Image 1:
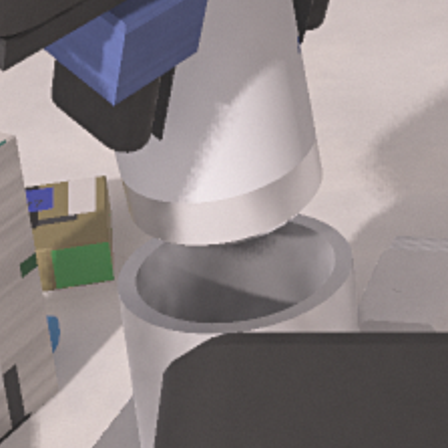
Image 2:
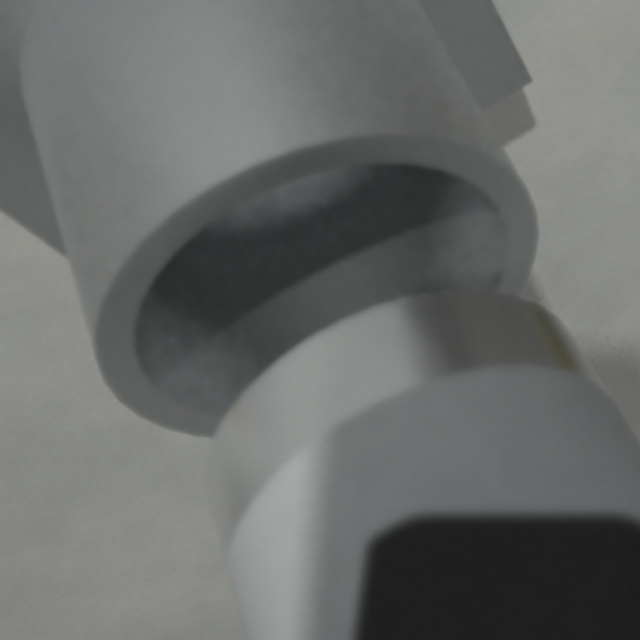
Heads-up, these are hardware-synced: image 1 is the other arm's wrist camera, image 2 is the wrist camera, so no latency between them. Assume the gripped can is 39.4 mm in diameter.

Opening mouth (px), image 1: (235, 267)
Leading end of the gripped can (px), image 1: (228, 195)
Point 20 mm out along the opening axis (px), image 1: (225, 180)
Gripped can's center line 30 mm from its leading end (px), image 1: (200, 65)
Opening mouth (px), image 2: (333, 303)
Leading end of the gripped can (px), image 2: (397, 421)
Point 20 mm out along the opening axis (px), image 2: (398, 455)
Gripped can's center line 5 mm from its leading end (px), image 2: (414, 458)
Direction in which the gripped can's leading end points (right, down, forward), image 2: [-0.43, -0.67, 0.60]
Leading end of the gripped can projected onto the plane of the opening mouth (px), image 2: (347, 307)
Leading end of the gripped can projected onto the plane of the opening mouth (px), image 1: (235, 262)

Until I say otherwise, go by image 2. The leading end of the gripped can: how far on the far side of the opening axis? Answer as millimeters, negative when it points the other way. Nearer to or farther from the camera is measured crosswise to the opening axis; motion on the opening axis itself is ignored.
1.6

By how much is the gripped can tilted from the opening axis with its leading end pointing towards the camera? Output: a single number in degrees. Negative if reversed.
-6.2

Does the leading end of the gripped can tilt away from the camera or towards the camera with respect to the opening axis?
Away
